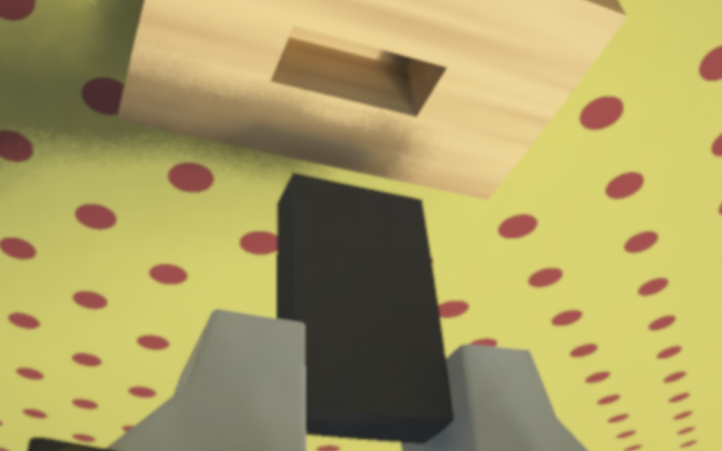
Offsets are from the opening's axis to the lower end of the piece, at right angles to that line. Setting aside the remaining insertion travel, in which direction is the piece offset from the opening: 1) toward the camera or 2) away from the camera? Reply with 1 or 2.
2
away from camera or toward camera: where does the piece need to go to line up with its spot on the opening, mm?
toward camera, 12.2 mm
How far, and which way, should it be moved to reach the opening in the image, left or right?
2.7 mm right
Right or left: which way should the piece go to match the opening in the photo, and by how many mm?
Right, 2.7 mm
